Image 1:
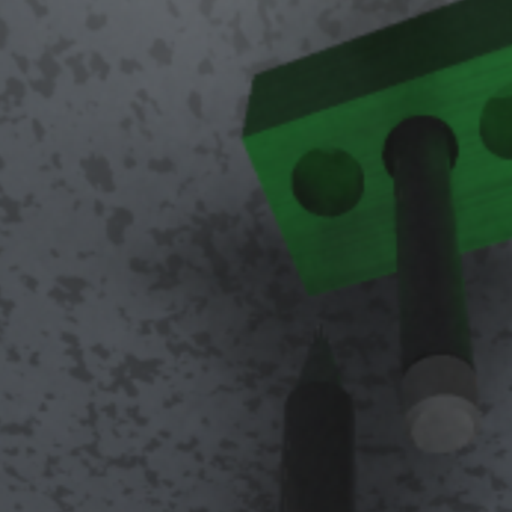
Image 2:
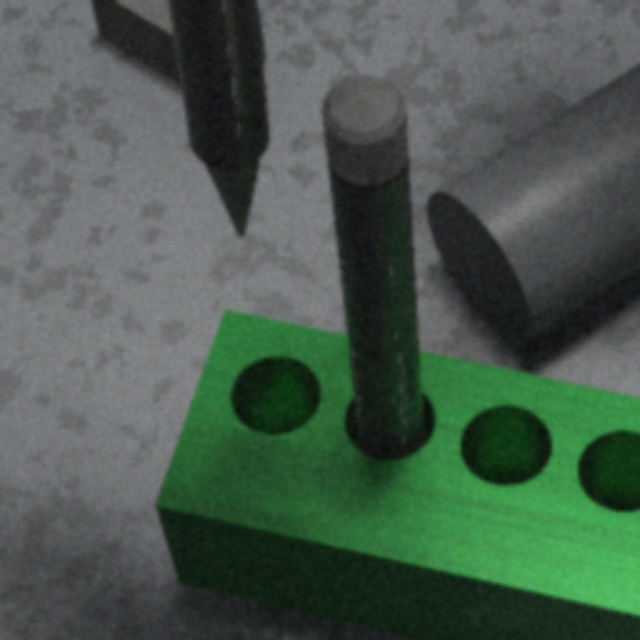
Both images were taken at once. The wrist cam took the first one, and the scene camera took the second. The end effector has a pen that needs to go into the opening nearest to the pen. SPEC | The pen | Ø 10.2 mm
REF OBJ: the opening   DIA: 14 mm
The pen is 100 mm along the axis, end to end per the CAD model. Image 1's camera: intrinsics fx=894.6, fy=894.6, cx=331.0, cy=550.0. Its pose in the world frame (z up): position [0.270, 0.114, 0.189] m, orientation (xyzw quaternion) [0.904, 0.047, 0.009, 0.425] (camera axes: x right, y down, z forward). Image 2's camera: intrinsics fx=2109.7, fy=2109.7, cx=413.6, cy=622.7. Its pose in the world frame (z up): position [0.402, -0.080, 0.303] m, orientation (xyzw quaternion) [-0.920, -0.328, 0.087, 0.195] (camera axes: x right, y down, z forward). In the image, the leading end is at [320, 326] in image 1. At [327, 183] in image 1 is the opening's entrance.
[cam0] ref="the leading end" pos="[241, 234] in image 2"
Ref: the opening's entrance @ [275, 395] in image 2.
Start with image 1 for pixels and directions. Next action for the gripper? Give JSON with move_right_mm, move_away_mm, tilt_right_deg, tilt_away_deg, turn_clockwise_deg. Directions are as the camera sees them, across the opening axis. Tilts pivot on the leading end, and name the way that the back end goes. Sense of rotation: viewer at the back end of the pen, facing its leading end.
{"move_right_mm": 0.0, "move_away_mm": -1.0, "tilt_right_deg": -1, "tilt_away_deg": 1, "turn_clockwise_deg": 0}
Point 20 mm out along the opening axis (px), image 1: [324, 241]
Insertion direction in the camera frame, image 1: [0.02, -0.77, 0.64]
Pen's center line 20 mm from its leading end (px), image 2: [230, 139]
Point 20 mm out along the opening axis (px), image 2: [263, 323]
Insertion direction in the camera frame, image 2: [0.03, 0.42, 0.91]
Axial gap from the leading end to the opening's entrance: 43.1 mm
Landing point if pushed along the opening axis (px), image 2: [271, 399]
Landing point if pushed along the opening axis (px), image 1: [327, 188]
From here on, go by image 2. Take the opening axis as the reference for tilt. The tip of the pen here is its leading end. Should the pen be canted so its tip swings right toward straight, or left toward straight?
Right
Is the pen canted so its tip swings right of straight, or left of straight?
Left
